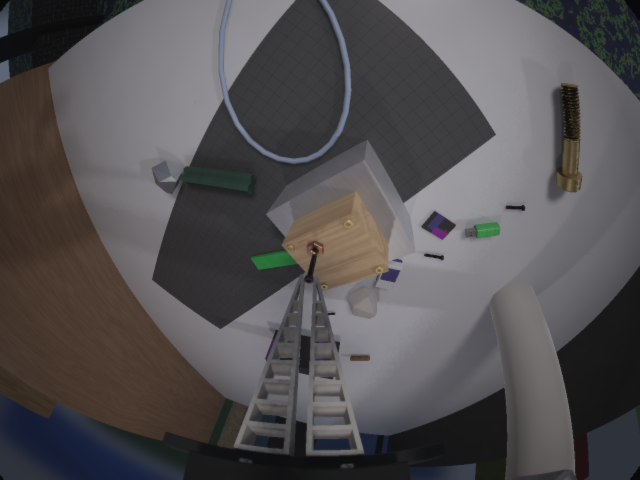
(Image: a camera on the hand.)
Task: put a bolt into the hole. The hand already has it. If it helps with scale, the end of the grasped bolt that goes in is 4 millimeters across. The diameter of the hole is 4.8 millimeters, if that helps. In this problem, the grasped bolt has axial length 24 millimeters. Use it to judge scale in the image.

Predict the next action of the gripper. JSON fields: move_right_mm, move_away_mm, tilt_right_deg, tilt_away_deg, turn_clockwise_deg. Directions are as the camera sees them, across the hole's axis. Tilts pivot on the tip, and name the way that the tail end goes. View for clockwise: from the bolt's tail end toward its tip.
{"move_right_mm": -1.1, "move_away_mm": -3.9, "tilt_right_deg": -4, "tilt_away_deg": 1, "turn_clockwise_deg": 0}
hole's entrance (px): (314, 250)
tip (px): (314, 256)
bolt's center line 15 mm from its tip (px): (311, 270)
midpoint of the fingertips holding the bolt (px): (309, 276)
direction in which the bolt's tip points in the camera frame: [0.16, -0.63, 0.76]
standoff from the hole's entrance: 1.1 mm
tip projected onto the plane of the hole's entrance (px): (314, 254)
